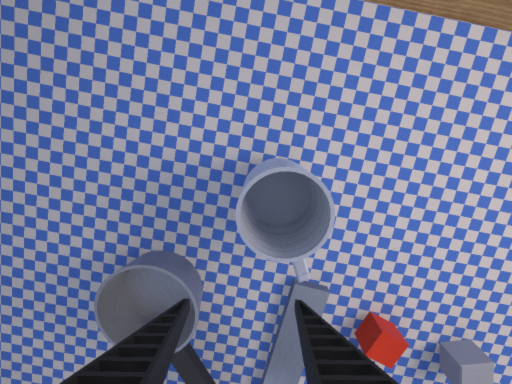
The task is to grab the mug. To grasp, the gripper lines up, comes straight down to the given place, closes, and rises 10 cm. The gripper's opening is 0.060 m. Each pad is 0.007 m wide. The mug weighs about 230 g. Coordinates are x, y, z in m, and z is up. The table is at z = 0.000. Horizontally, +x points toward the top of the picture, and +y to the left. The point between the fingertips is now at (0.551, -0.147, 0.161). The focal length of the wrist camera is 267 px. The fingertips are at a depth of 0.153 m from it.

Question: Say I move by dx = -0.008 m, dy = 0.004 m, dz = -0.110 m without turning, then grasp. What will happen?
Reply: A finger hits the mug on the way in.

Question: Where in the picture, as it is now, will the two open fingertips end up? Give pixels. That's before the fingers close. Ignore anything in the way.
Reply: (215, 243) and (276, 243)

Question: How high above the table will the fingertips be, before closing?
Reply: 0.051 m
